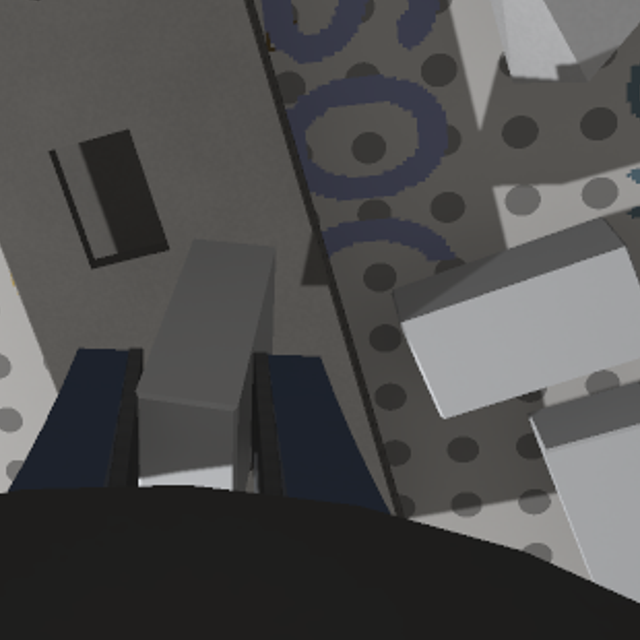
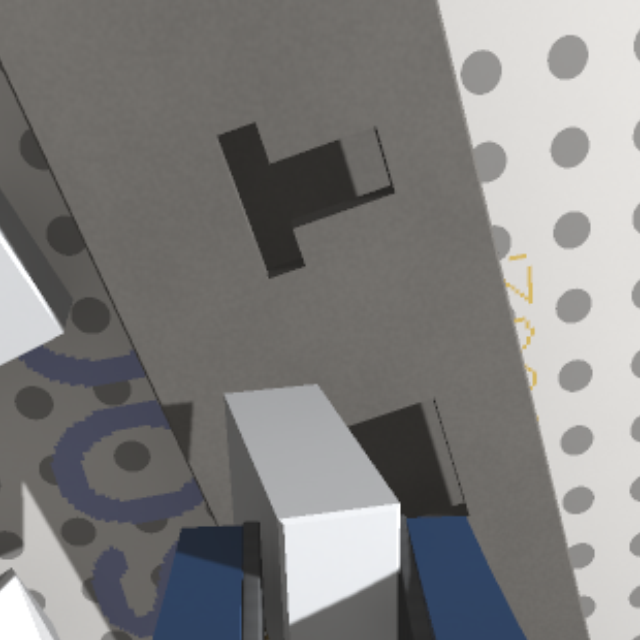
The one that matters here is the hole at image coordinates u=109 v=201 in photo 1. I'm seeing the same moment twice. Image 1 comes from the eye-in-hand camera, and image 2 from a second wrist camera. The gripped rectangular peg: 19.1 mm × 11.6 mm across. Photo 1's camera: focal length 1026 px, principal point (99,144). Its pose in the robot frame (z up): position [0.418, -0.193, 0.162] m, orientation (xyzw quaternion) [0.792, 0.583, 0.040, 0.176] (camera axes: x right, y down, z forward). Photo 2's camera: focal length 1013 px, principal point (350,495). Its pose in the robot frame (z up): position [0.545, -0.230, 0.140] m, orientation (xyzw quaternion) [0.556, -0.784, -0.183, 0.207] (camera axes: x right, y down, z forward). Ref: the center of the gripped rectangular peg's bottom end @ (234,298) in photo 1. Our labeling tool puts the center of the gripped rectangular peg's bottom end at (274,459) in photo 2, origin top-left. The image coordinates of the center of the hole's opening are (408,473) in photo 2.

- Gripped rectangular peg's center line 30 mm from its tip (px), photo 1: (195,435)
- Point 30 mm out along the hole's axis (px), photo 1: (78,289)
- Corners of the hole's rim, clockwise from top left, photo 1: (48,151), (129,128), (170,250), (91,269)
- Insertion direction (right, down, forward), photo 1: [0.14, -0.32, 0.94]
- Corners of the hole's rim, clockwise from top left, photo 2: (343,428), (434,397), (469,515), (385,543)
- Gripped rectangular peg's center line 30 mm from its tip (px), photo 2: (329,573)
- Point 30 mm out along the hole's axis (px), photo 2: (451,600)
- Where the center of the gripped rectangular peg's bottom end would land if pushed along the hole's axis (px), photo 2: (269,418)
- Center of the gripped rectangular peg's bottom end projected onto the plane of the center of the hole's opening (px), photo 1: (235,264)

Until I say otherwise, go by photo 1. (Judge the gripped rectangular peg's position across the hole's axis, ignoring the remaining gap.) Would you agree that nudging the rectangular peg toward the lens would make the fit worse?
No

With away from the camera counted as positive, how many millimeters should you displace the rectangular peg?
-6.6 mm

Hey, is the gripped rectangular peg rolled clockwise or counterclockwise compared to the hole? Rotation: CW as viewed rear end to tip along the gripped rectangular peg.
Clockwise

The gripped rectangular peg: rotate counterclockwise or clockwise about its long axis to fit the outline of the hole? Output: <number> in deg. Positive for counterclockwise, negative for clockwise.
17

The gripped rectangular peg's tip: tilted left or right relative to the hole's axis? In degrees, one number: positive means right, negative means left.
7

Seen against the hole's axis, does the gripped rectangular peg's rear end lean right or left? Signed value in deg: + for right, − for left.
-7

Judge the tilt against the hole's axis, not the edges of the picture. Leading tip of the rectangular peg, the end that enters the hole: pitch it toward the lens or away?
Away
